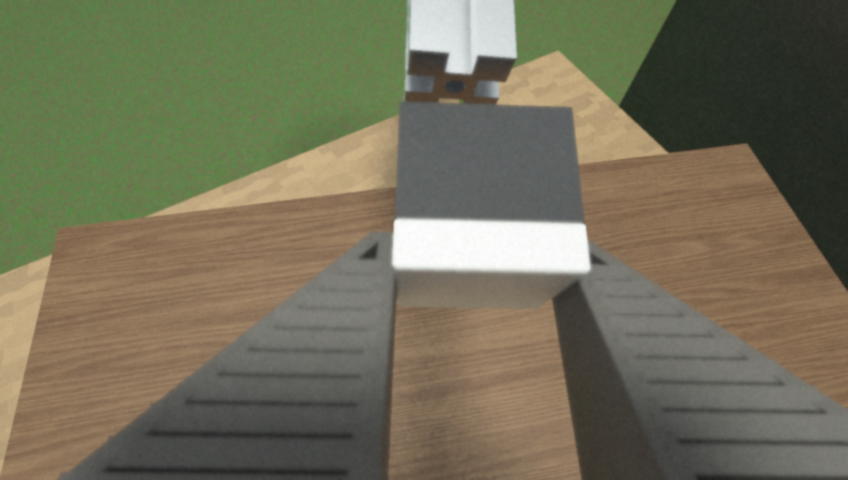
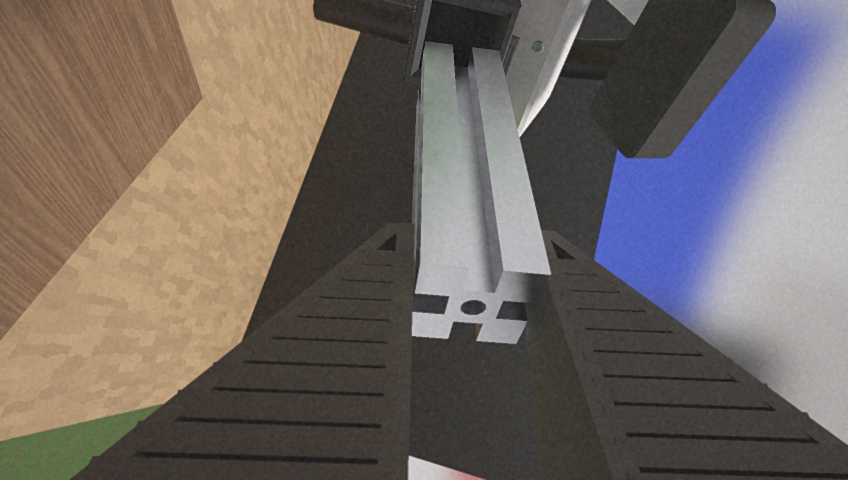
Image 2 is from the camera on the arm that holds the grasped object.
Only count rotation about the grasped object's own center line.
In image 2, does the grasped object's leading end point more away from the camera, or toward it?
away

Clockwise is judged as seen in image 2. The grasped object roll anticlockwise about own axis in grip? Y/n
no
